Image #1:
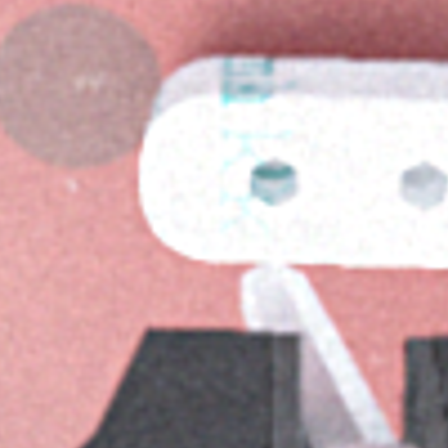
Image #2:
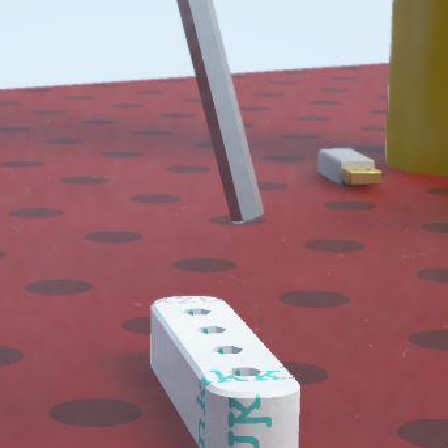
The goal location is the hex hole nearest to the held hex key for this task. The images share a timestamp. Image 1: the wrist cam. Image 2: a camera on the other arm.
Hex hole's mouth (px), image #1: (274, 182)
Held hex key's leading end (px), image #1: (272, 292)
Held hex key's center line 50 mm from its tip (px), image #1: (322, 400)
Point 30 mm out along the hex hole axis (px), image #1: (272, 297)
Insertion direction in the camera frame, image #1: [0.01, -0.37, 0.93]
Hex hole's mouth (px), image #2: (244, 371)
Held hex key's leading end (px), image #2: (248, 219)
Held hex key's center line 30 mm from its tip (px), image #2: (207, 54)
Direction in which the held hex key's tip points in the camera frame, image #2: [0.26, 0.92, 0.30]
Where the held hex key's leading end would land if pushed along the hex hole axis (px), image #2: (244, 371)
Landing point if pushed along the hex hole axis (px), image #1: (274, 182)
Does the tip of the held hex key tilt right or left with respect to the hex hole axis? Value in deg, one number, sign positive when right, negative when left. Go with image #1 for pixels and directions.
-4.2
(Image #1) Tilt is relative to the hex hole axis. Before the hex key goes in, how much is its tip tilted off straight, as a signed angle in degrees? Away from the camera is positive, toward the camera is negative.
+14.6°
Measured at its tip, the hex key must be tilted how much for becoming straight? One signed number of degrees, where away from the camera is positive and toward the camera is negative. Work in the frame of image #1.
-14.6°
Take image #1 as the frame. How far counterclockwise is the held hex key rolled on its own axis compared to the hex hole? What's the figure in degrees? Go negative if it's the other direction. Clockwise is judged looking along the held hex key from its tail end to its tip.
0.0
